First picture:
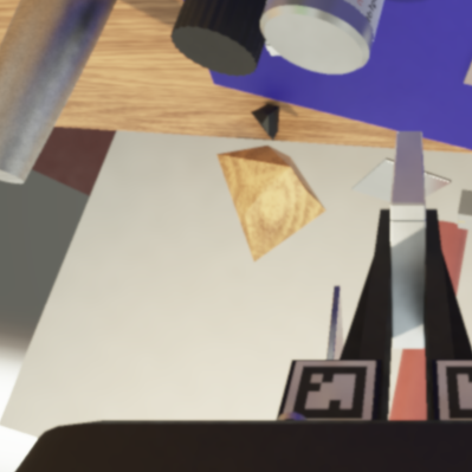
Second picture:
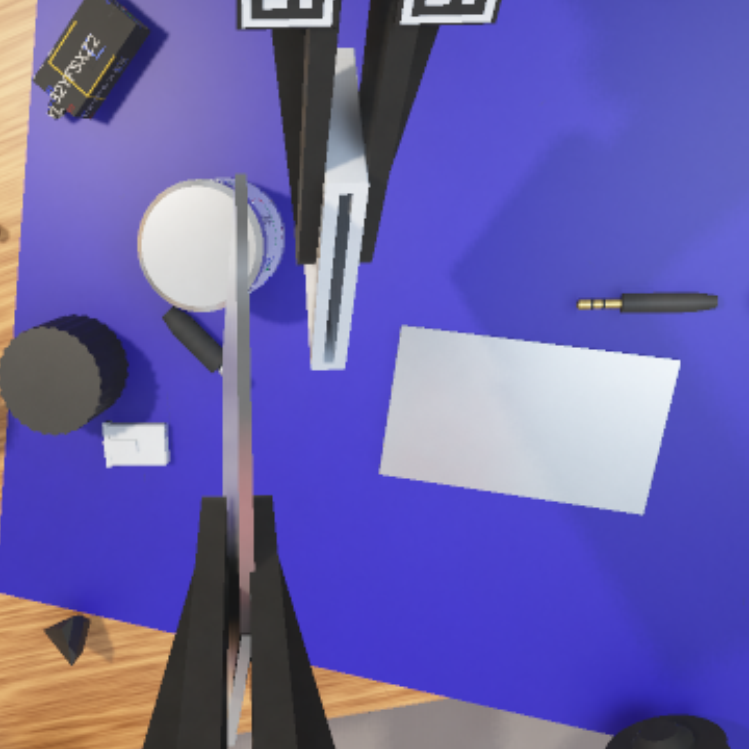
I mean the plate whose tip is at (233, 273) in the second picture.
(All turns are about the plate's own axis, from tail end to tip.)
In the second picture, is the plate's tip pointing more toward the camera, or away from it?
away
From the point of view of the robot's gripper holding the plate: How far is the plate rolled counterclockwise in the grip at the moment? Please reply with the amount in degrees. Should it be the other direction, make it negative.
-4
